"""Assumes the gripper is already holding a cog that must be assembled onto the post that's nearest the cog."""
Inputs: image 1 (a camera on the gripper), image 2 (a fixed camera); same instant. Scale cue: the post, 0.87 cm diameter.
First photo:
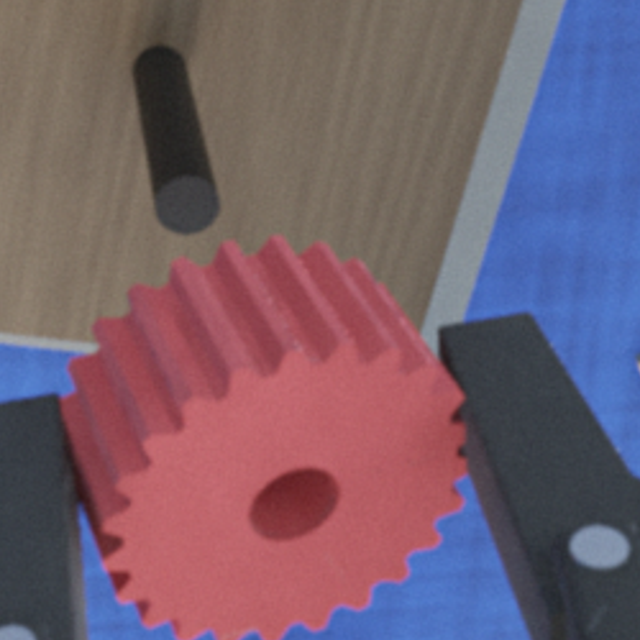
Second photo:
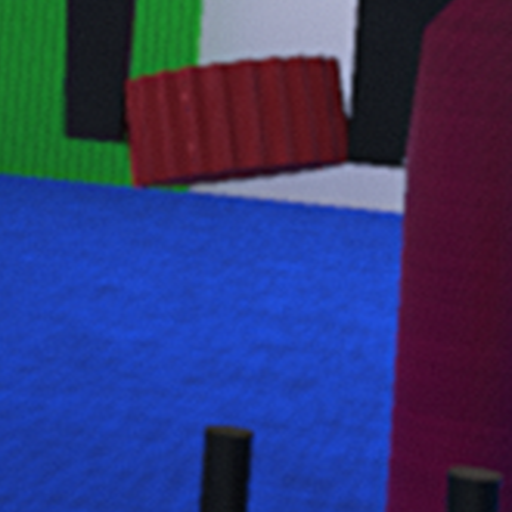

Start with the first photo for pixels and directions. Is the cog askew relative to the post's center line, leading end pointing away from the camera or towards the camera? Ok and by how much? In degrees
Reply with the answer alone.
Towards, 8°
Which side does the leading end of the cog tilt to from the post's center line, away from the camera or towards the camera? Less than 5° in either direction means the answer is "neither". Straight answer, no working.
Towards
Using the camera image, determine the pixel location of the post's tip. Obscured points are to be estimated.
(187, 206)
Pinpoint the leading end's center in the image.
(232, 389)
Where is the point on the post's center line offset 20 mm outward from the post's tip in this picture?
(203, 282)
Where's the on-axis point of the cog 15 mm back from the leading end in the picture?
(283, 484)
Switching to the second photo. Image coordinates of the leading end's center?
(242, 174)
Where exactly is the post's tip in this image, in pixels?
(229, 430)
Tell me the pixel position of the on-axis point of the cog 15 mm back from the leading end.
(231, 89)
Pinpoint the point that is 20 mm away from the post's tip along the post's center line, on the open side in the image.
(237, 314)
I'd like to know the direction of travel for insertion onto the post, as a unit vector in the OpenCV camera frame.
[-0.08, 1.00, -0.05]
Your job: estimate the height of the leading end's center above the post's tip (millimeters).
44.3 mm
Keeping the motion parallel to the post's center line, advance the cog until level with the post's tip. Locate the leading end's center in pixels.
(224, 430)
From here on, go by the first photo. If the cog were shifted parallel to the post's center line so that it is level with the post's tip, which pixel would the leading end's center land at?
(191, 198)
